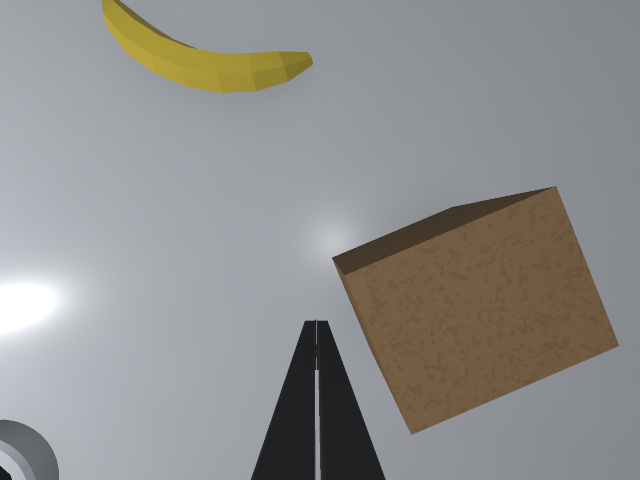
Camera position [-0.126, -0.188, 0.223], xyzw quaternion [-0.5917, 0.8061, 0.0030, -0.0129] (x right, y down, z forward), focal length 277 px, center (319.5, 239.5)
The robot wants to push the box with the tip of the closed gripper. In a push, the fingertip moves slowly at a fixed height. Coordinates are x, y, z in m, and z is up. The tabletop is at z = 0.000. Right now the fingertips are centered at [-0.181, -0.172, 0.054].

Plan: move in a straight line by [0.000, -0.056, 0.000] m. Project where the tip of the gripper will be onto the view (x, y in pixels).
[402, 301]

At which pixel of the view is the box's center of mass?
[437, 290]

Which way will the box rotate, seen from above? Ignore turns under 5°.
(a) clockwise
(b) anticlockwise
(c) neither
c
